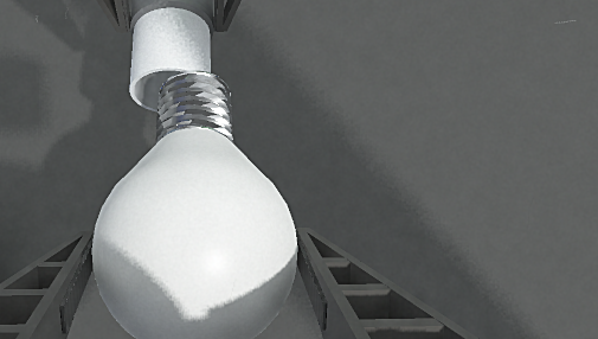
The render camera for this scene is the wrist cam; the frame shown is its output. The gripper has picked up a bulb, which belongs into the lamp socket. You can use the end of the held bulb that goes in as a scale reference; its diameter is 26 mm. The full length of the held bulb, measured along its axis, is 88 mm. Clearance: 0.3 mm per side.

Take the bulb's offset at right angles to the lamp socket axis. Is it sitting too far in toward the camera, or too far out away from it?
Too far in toward the camera
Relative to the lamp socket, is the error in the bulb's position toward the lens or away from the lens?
Toward the lens
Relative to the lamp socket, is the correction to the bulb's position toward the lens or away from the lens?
Away from the lens
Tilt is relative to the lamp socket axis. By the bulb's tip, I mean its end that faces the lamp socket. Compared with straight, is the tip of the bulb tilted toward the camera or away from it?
The tip is tilted 9° away from the camera.
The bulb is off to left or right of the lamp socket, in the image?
Right
